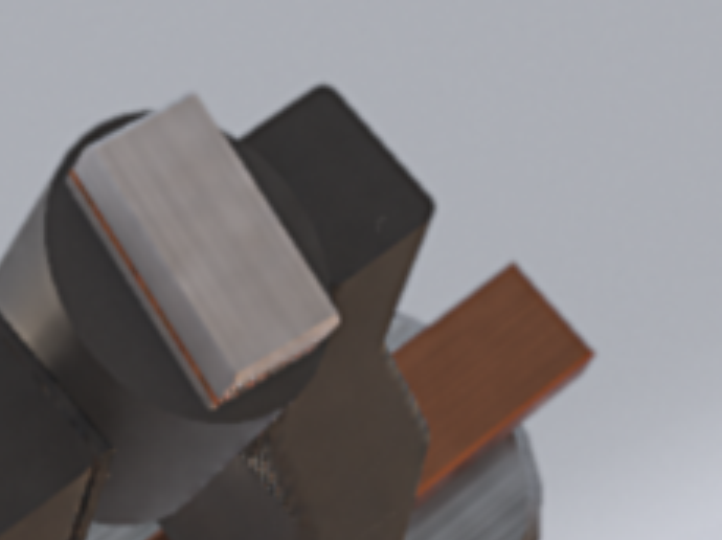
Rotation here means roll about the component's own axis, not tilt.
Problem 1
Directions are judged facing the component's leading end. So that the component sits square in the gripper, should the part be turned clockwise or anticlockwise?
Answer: Anticlockwise
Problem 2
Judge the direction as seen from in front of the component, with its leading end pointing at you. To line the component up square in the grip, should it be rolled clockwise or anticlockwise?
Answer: Anticlockwise
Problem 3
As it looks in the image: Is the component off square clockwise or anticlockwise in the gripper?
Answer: Clockwise
